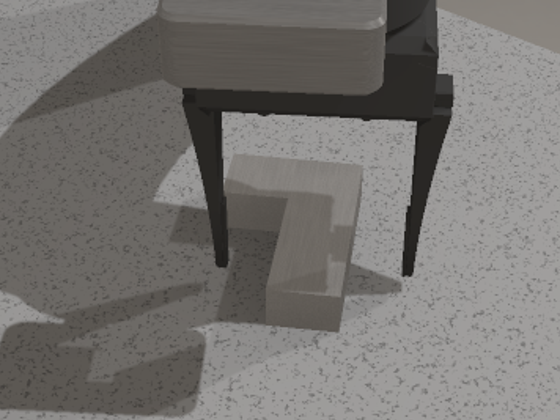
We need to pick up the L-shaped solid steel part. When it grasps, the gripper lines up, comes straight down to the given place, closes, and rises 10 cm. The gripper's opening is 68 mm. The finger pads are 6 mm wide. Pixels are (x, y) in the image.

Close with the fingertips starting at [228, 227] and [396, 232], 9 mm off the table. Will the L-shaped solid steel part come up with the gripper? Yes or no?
Yes
